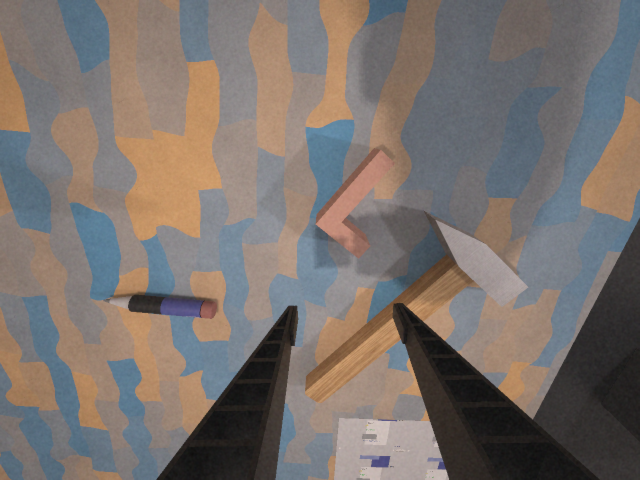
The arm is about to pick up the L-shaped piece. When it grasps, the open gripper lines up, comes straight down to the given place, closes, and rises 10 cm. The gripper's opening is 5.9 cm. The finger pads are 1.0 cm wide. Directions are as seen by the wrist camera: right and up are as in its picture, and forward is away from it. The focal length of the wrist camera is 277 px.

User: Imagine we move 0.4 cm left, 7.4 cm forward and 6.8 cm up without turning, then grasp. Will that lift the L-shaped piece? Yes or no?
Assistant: Yes
